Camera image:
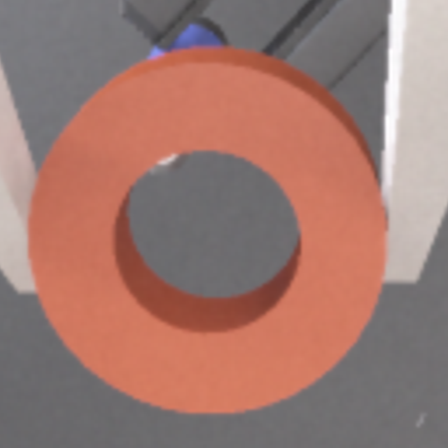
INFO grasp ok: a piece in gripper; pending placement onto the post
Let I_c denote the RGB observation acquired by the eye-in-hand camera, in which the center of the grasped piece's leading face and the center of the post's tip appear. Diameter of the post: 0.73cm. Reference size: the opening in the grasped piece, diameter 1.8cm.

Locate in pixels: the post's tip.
(157, 141)

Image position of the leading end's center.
(215, 213)

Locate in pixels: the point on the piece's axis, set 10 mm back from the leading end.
(209, 235)

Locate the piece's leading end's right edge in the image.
(382, 214)

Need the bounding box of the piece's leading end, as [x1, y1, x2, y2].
[49, 47, 381, 371]

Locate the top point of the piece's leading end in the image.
(213, 46)

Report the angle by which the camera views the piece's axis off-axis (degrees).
13°

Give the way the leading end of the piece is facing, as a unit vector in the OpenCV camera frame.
[0.03, -0.25, 0.97]

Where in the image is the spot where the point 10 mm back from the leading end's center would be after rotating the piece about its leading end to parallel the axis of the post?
(210, 238)

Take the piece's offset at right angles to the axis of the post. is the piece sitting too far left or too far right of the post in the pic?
too far right

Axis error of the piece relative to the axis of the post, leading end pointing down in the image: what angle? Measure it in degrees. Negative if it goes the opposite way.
+2

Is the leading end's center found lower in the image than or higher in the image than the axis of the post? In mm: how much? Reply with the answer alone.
Lower, 6.7 mm

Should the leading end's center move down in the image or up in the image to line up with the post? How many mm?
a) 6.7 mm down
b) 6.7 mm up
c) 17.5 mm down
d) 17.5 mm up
b
